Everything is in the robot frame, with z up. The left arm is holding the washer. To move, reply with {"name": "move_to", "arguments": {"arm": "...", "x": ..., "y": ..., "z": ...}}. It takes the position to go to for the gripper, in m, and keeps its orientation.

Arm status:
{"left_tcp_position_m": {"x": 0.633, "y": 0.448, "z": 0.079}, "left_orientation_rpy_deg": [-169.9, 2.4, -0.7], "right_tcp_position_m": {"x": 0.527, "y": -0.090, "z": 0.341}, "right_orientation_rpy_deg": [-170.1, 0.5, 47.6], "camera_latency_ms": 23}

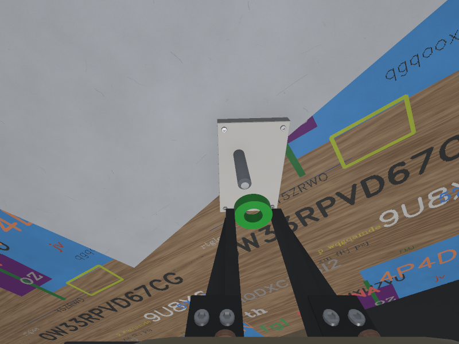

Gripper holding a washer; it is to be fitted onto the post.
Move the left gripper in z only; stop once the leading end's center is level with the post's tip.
{"name": "move_to", "arguments": {"arm": "left", "x": 0.633, "y": 0.448, "z": 0.059}}
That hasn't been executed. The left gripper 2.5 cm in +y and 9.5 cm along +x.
{"name": "move_to", "arguments": {"arm": "left", "x": 0.728, "y": 0.473, "z": 0.079}}
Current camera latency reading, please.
23 ms
